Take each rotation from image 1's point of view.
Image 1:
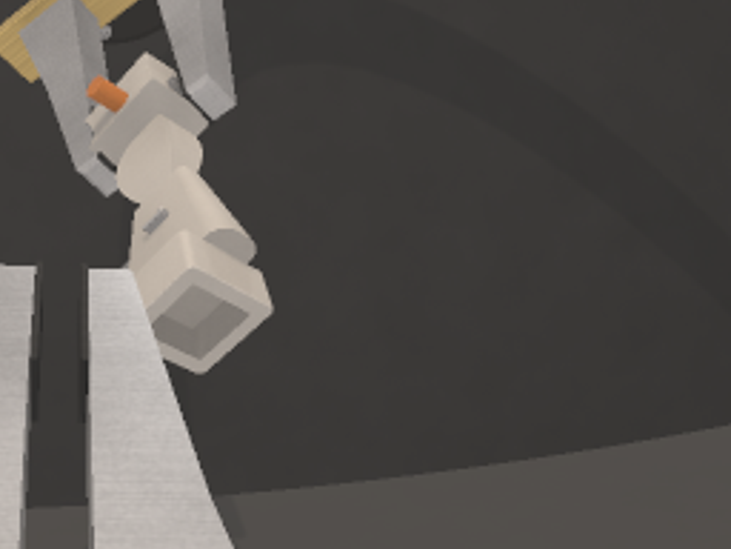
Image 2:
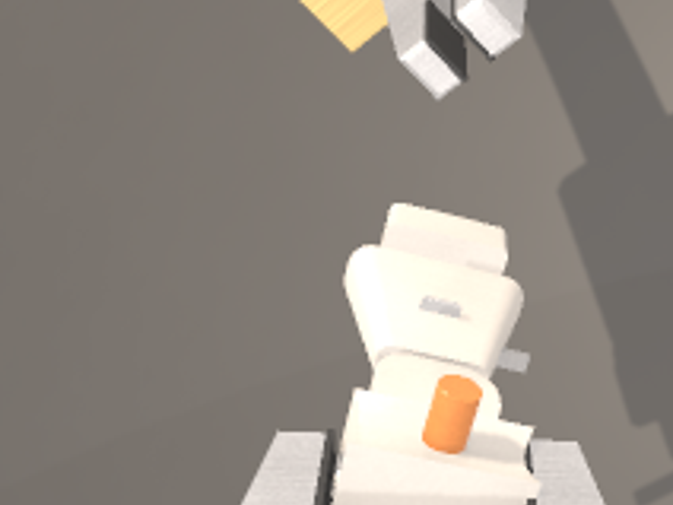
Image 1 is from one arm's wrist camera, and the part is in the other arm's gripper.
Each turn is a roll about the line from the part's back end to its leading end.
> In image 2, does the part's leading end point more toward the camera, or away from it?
away
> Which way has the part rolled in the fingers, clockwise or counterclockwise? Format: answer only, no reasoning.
counterclockwise
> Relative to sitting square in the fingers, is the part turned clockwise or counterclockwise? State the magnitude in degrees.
12° counterclockwise
